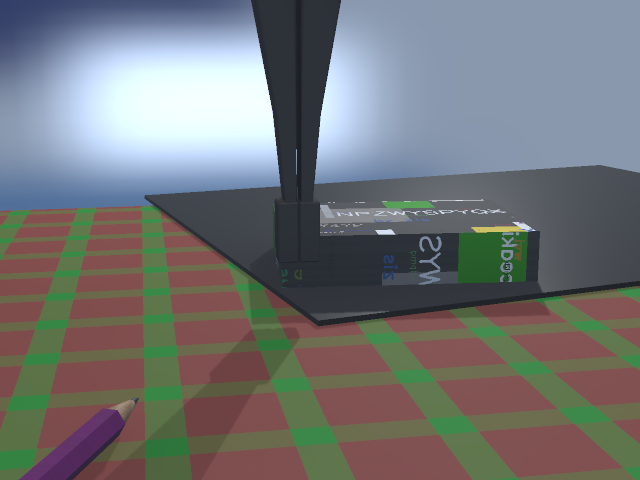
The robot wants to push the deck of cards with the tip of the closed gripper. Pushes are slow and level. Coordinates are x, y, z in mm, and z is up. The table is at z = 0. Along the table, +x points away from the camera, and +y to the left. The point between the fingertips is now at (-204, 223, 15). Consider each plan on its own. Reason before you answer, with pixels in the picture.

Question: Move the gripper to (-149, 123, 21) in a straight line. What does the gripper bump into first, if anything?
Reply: Path of the gripper's tip: (297, 259) to (549, 212)
Height above the table: 15 mm to 21 mm
After 30 mm, a finger hits the deck of cards at (384, 234).
Answer: The deck of cards

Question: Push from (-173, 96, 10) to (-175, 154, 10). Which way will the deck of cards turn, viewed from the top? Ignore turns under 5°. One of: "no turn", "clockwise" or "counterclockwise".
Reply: Center of mass: (395, 239)
Path: (636, 250) to (481, 252)
Looking along the push, its line passes 28 mm left of the center of mass.
Pushing on the left turns it clockwise.
Answer: clockwise
